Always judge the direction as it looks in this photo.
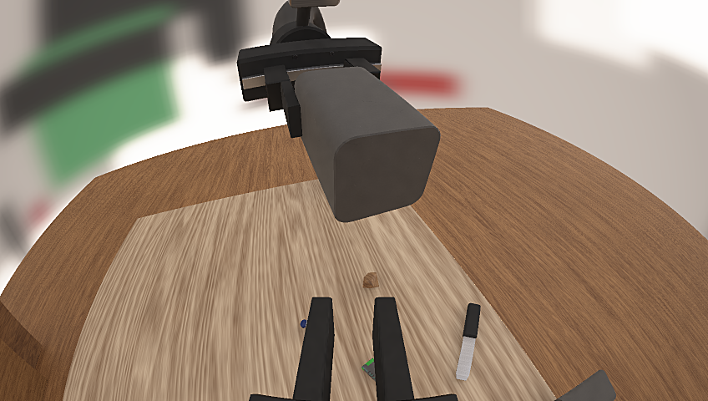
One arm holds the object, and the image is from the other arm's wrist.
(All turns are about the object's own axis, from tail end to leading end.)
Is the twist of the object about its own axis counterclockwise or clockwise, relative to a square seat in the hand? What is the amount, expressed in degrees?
0°

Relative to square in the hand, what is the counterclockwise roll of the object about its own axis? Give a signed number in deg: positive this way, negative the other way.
0
